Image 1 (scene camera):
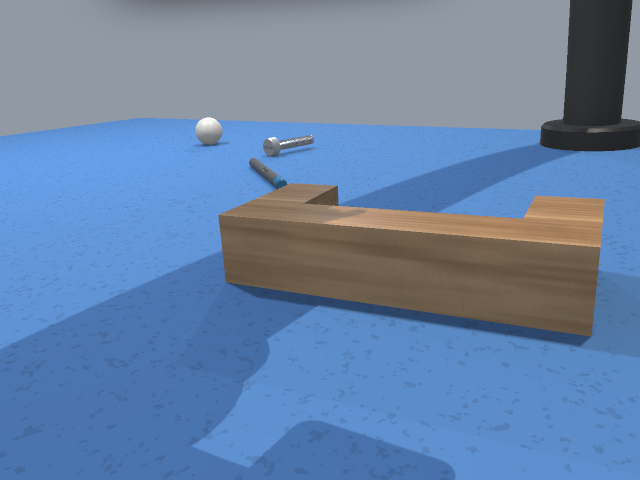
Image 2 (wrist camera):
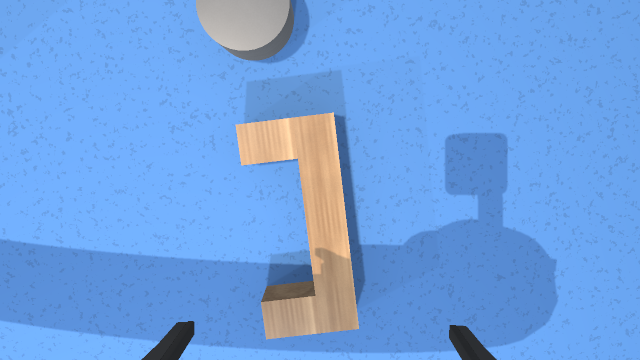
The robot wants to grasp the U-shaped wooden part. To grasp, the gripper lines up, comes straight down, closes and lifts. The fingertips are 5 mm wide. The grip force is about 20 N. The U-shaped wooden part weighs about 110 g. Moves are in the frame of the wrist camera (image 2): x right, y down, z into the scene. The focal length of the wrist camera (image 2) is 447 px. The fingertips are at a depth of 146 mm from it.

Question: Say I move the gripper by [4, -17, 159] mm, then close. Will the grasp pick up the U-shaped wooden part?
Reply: Yes
